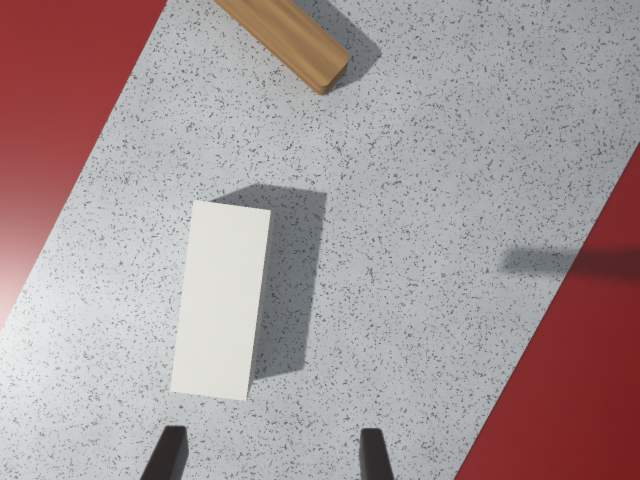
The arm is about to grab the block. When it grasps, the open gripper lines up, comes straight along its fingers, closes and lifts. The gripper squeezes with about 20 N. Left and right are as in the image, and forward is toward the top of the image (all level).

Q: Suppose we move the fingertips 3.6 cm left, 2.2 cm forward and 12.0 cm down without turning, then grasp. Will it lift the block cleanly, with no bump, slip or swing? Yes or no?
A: Yes

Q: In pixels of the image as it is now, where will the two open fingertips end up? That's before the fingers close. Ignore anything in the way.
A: [179, 295] and [271, 297]
